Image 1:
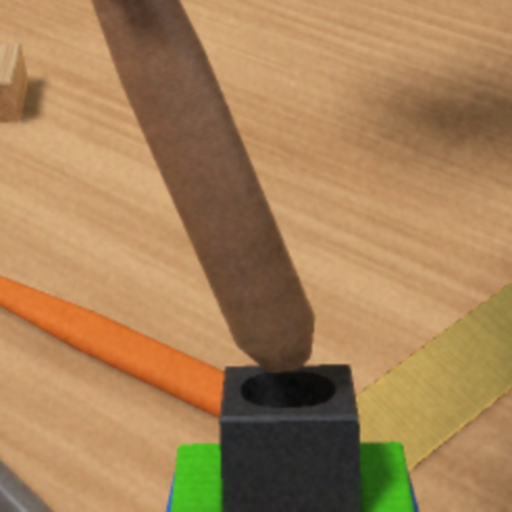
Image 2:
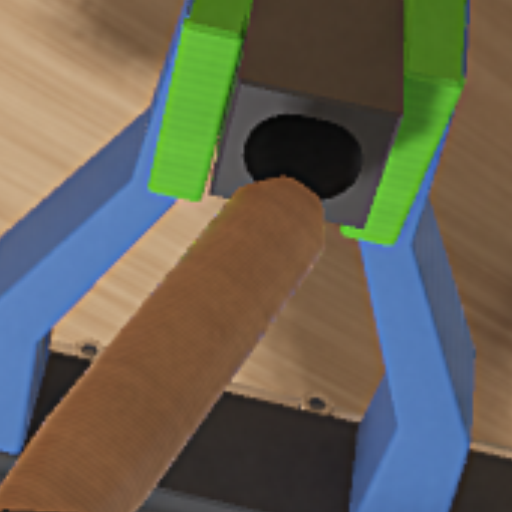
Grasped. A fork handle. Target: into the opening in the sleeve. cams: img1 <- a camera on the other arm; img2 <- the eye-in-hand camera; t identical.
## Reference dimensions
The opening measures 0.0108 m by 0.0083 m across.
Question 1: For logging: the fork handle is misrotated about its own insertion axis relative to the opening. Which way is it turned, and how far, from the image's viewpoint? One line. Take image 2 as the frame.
clockwise 16 degrees
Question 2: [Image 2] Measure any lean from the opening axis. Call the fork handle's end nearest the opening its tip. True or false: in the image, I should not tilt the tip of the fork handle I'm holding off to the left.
False
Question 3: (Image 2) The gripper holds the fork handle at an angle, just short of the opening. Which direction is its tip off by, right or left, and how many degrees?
Right, 20 degrees
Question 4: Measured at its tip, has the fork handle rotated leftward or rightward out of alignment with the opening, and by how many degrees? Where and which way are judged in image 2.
Rightward, 20°
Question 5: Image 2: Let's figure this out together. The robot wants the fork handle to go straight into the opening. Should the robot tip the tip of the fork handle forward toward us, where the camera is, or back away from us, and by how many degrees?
Back away from us, 5 degrees.
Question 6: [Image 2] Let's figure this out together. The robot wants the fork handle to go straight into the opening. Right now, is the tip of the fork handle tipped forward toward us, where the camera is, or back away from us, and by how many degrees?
Forward toward us, 5 degrees.
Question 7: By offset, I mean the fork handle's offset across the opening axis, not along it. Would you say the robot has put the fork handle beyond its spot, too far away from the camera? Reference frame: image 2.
Yes
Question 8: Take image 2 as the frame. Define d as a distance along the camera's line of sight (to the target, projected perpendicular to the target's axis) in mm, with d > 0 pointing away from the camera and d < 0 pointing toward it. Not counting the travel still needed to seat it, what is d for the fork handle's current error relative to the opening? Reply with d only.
2.0
